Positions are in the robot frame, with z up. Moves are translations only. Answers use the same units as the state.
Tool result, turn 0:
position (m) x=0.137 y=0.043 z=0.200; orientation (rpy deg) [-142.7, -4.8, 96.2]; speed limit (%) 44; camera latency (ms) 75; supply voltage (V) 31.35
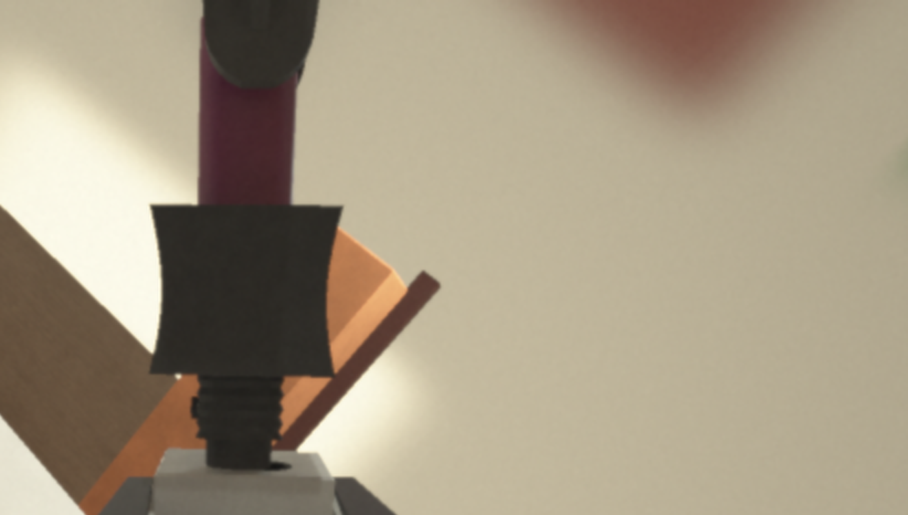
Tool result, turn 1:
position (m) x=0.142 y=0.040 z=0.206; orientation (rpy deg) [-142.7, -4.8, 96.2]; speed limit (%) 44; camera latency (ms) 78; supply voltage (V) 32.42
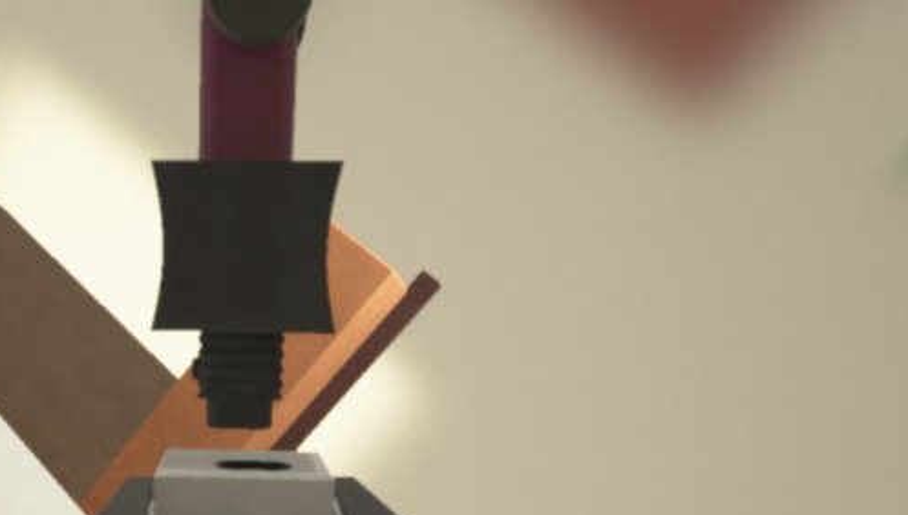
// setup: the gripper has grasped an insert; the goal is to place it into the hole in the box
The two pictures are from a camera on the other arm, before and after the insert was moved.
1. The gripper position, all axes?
x=0.142 y=0.040 z=0.206
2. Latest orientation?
[-142.7, -4.8, 96.2]
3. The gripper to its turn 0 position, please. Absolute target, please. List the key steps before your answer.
Now at x=0.142 y=0.040 z=0.206
Move by x=-0.005 y=0.003 z=-0.006
x: 0.142 - 0.005 = 0.137
y: 0.040 + 0.003 = 0.043
z: 0.206 - 0.006 = 0.200
So: x=0.137 y=0.043 z=0.200
